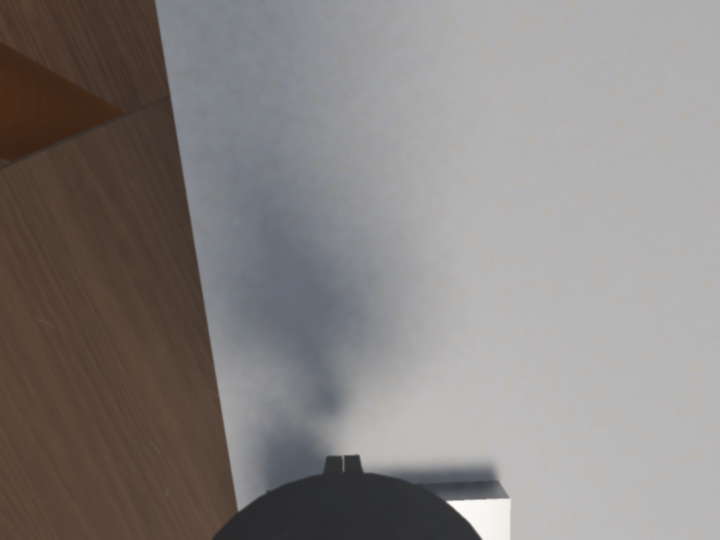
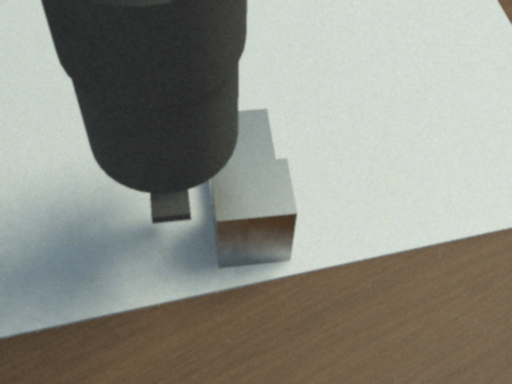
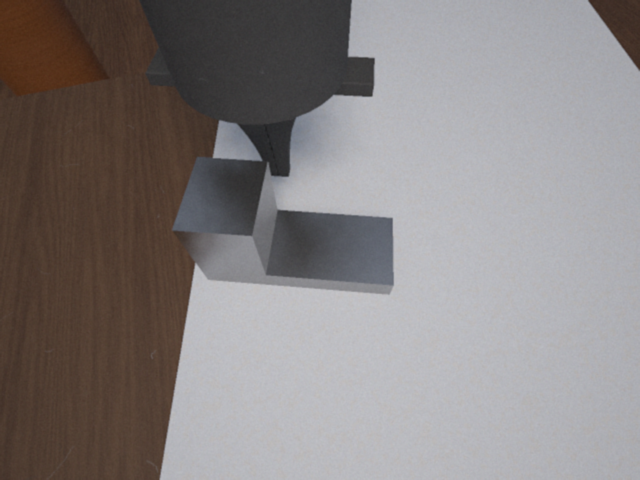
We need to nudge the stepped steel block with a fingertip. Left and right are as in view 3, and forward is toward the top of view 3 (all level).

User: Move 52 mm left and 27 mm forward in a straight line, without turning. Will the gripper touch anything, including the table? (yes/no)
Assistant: no
